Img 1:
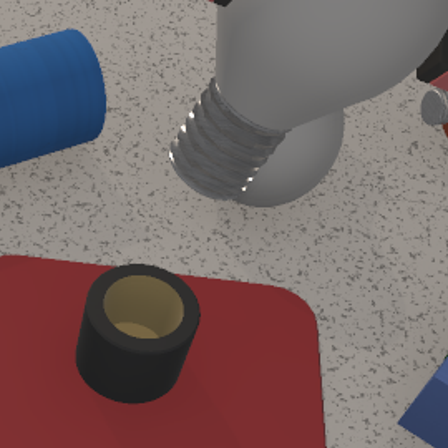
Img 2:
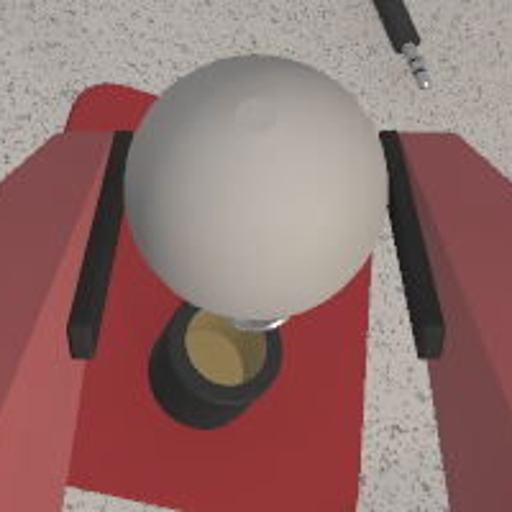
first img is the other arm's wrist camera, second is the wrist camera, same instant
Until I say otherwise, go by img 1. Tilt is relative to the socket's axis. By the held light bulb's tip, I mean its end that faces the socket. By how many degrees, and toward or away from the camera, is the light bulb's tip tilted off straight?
8.6 degrees, toward the camera.
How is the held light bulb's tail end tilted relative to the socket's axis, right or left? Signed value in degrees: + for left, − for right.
-16.2
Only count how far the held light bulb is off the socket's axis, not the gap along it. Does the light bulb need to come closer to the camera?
Yes.
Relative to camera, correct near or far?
Near
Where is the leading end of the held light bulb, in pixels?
[205, 170]
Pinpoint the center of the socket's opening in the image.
[143, 306]
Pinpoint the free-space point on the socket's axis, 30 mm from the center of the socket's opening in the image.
[180, 180]
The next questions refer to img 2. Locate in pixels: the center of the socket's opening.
[226, 343]
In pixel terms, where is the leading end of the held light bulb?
[255, 287]
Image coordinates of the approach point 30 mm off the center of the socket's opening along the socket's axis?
[283, 274]
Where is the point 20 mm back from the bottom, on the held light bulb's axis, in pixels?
[255, 229]
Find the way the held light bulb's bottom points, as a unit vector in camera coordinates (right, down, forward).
[0.00, 0.55, 0.83]
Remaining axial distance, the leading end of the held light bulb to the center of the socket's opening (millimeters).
29.7 mm
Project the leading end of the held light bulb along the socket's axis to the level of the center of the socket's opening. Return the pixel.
[202, 354]
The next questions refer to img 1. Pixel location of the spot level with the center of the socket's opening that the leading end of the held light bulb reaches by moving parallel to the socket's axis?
[164, 295]
